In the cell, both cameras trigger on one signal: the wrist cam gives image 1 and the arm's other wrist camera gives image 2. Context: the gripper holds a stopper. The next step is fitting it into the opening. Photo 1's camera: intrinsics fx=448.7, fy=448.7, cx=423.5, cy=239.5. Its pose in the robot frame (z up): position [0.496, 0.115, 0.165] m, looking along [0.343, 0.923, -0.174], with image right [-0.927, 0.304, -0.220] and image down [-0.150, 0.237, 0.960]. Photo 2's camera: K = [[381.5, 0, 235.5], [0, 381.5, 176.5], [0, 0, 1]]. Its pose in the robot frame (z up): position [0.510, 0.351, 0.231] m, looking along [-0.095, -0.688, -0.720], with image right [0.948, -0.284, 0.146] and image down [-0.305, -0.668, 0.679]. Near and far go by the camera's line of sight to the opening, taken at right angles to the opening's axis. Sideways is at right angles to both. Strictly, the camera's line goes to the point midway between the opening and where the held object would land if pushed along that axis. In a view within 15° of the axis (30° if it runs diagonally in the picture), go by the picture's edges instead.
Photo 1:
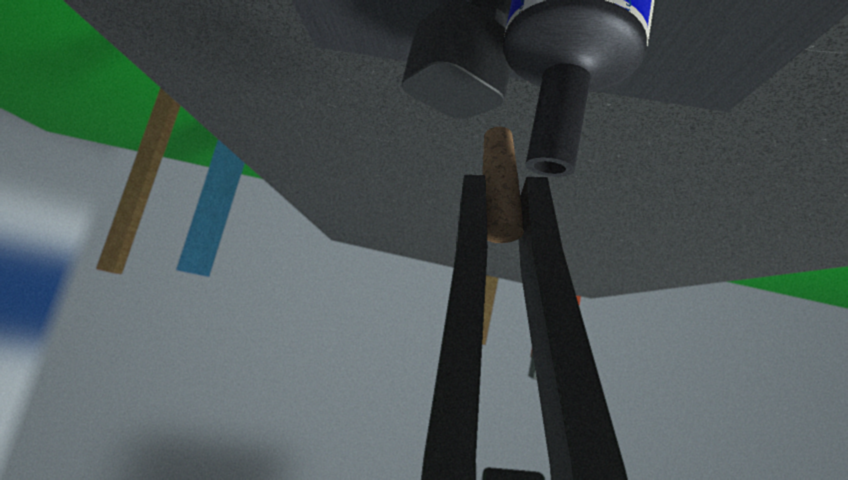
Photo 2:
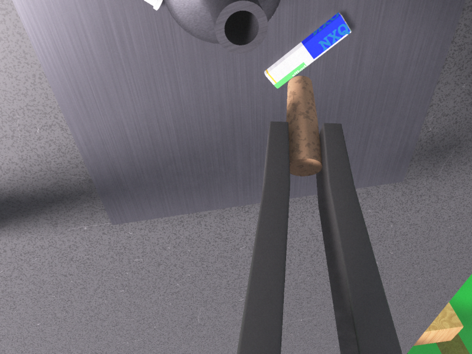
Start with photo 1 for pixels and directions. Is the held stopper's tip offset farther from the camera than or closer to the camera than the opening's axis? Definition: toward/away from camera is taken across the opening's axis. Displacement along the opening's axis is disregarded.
closer
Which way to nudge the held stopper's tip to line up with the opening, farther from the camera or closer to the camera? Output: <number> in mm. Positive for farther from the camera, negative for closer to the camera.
+26.4
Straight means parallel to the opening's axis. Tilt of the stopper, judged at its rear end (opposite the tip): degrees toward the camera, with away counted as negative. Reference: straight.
17°
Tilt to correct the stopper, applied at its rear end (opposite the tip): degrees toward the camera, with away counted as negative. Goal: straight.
-17°
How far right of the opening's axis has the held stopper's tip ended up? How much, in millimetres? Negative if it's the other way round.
-21.1
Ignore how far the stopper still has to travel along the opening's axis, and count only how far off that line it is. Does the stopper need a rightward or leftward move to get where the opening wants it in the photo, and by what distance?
Rightward, 21.1 mm
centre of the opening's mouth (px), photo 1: (549, 167)
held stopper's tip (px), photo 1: (497, 136)
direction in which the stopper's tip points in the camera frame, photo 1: [0.04, -0.88, 0.48]
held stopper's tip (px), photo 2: (299, 84)
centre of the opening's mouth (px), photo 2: (241, 28)
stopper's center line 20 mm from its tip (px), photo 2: (301, 123)
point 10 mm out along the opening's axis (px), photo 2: (246, 39)
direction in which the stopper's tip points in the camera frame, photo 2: [0.04, -0.88, 0.48]
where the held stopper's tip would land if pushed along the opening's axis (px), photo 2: (298, 81)
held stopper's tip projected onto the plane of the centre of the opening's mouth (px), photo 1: (499, 131)
